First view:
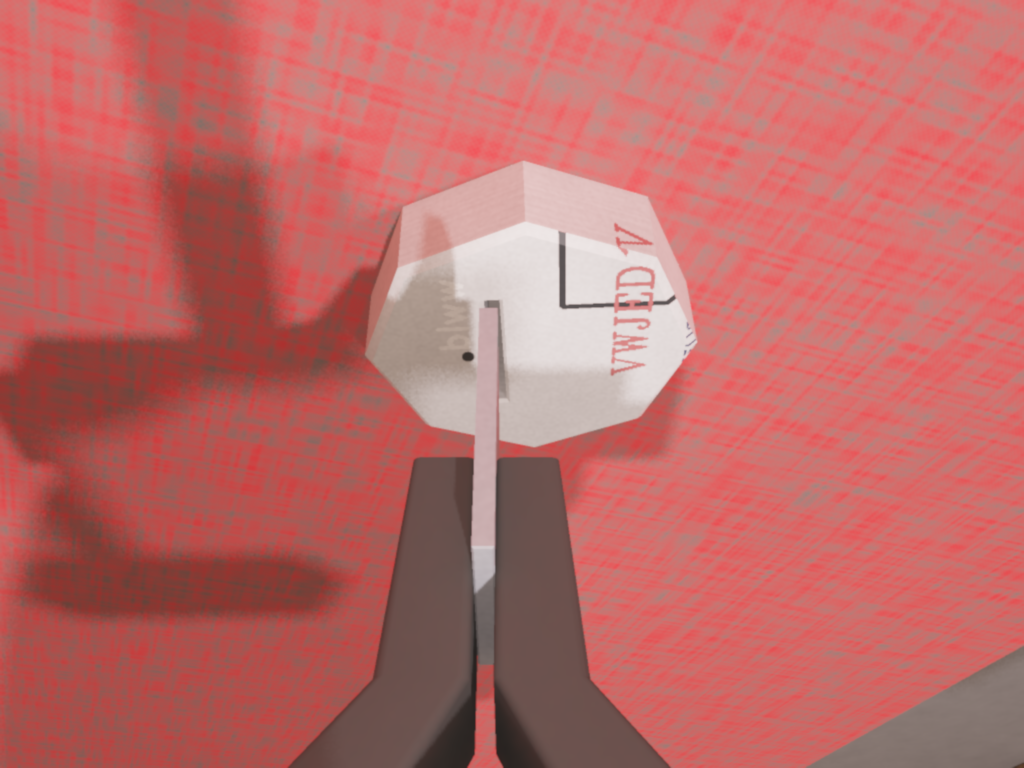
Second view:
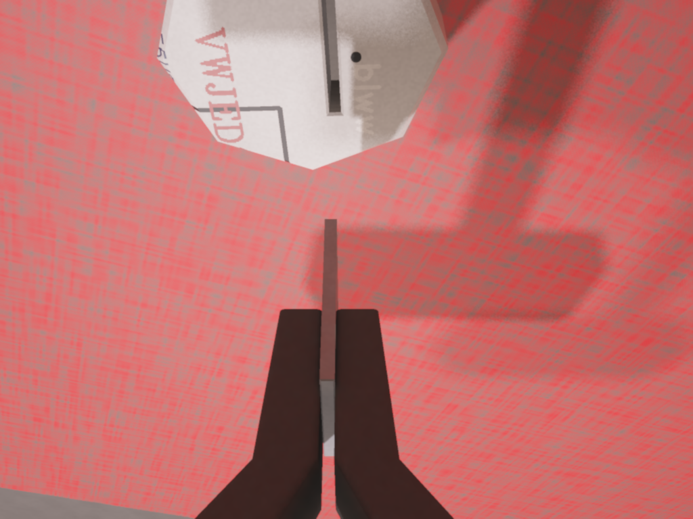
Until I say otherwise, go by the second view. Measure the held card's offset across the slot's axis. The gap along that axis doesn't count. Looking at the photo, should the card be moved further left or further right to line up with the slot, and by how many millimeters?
Further left, 2 mm

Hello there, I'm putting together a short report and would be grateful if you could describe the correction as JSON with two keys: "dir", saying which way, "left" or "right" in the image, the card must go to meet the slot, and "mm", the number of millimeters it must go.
{"dir": "left", "mm": 2}

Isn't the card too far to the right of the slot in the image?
Yes

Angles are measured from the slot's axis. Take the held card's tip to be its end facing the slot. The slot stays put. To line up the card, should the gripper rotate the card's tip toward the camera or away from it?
Rotate the tip 2° away from the camera.

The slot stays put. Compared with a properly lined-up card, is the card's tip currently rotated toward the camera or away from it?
The tip is rotated 2° toward the camera.

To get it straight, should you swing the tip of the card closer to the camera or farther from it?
farther

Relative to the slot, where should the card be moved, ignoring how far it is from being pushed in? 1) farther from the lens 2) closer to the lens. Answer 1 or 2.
2

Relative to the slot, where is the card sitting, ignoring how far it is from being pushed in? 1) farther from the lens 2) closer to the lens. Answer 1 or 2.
1

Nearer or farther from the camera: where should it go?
nearer

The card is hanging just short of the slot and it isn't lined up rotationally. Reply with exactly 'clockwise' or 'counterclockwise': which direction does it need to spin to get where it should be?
counterclockwise

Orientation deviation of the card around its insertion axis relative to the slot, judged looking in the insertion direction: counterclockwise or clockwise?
clockwise
